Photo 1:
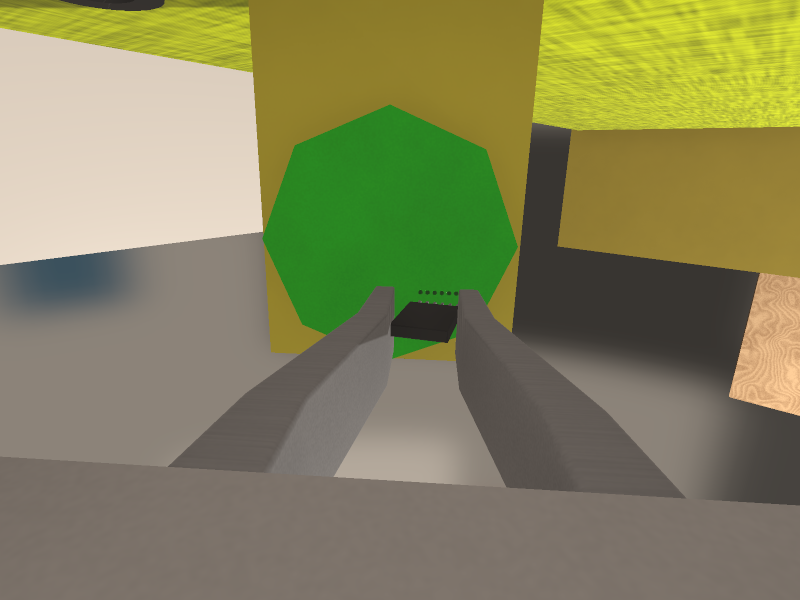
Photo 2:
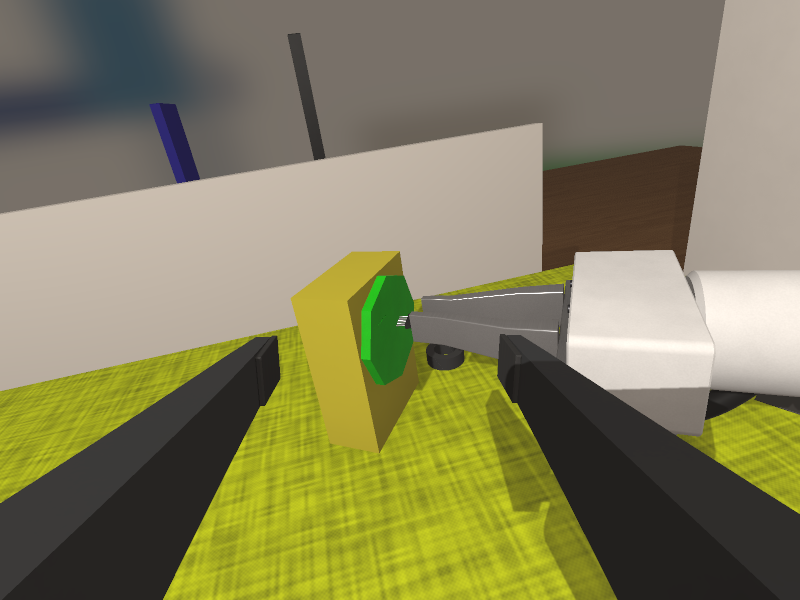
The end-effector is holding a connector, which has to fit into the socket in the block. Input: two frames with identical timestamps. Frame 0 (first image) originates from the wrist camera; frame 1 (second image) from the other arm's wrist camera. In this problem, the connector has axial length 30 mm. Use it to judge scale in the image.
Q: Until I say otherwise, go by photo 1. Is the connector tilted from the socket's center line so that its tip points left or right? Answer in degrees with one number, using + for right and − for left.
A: 11

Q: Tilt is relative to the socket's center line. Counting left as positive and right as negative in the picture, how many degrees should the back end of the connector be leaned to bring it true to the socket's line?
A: -11°
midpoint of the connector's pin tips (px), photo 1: x=438, y=303
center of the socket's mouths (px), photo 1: x=438, y=292
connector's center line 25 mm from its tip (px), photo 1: x=422, y=327
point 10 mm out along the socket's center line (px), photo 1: x=438, y=301
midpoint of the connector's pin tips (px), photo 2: x=398, y=321
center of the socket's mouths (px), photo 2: x=381, y=320
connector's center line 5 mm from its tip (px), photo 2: x=404, y=321
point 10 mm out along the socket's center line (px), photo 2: x=394, y=320
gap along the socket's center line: 13 mm
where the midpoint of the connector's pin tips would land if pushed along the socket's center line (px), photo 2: x=381, y=320
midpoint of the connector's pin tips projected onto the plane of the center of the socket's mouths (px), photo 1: x=438, y=292
